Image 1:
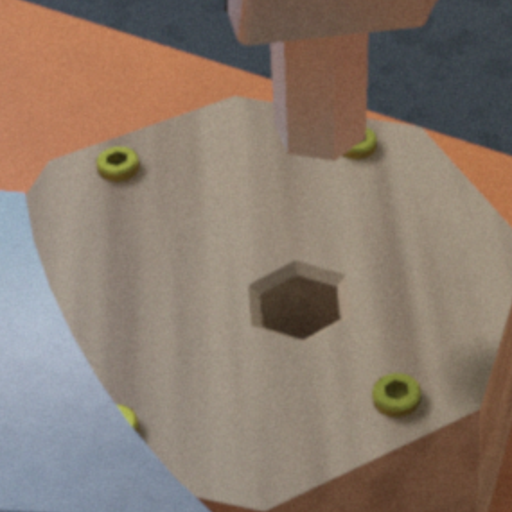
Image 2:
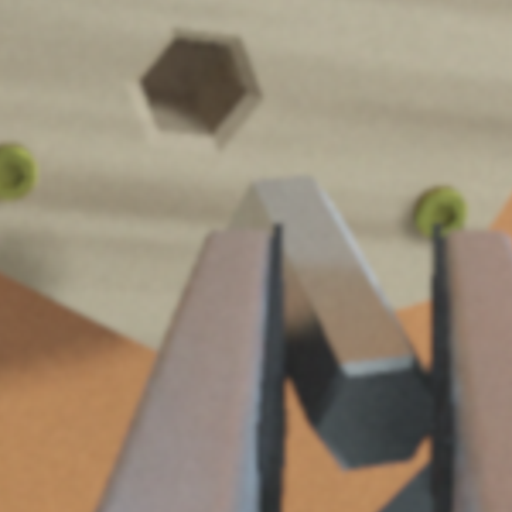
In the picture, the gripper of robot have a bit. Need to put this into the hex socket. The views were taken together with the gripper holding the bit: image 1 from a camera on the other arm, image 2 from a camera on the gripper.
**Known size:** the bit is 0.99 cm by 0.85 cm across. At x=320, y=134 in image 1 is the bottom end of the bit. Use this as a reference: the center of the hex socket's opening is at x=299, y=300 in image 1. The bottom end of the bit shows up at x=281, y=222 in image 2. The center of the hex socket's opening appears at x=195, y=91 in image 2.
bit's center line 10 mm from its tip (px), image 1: x=319, y=60
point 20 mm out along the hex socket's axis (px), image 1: x=284, y=170
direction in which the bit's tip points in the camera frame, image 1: [-0.08, 0.66, 0.75]
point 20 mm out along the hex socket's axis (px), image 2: x=244, y=165
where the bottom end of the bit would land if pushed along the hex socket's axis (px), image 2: x=225, y=137
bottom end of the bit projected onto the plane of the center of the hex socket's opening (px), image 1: x=331, y=274
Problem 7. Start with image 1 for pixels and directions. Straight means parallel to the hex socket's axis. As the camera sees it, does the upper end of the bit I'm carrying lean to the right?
Yes
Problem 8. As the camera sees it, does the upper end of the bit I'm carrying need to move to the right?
No
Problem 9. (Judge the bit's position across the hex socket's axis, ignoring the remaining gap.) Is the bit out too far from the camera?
Yes
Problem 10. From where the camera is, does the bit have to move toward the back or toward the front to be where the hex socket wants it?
front
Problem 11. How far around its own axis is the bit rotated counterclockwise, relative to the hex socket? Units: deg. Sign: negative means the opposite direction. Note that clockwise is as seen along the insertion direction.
12.8
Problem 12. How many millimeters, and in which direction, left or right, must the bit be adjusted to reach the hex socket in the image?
4 mm, left
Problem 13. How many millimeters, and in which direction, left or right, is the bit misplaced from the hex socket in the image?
4 mm, right
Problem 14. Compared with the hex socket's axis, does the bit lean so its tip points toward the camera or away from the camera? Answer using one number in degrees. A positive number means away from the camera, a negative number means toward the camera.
1.6
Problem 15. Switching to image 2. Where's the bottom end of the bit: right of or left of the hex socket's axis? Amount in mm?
3 mm right
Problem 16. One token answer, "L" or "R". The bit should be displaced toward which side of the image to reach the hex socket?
L
